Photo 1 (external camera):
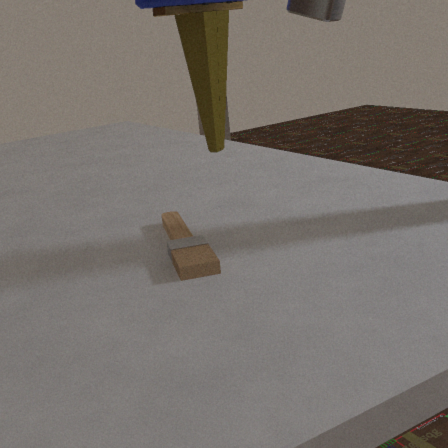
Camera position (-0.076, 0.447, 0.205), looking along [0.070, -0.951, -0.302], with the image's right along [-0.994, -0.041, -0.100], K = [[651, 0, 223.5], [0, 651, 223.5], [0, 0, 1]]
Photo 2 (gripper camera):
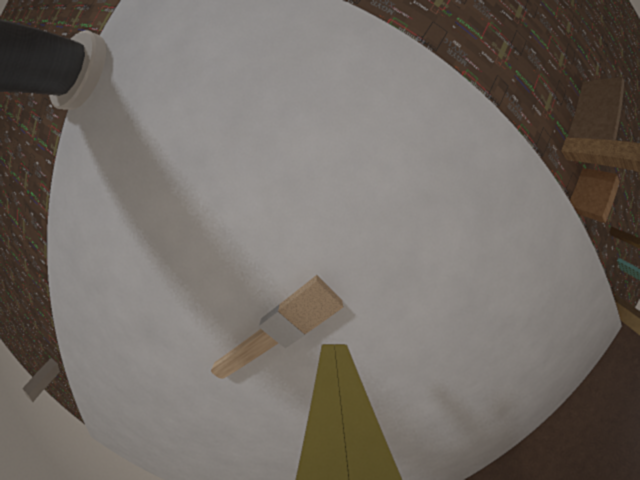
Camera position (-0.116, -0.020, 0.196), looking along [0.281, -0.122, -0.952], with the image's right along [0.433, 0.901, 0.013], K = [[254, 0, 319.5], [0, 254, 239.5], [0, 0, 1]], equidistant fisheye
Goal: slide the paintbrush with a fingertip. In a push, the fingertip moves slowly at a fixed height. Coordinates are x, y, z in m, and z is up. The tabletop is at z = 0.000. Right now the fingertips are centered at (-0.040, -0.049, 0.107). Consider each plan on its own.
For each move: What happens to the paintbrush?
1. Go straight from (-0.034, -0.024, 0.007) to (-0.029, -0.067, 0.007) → It slides along with almost no turn.
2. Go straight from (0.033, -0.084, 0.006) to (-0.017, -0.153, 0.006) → It slides, and turns counterclockwise by about 15° (seen from above).
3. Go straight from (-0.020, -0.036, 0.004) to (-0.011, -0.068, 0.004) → It slides along with almost no turn.
